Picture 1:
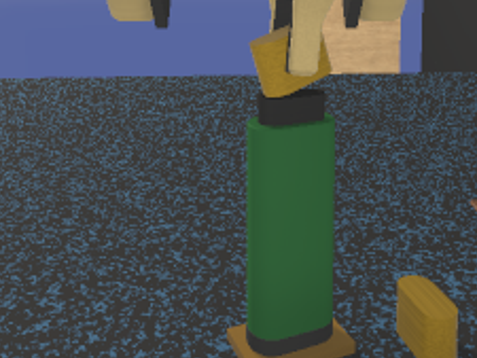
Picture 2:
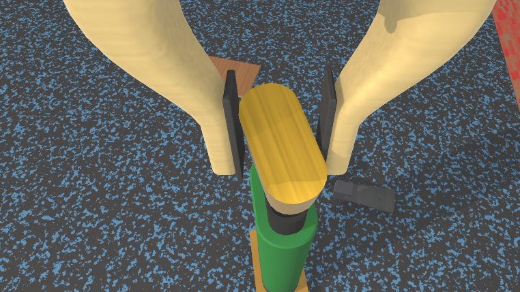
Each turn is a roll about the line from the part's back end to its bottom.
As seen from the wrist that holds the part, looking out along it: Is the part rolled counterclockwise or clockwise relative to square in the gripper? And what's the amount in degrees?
Counterclockwise, 20.6°
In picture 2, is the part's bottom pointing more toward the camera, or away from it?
Away
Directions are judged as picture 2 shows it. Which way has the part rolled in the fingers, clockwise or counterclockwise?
Counterclockwise
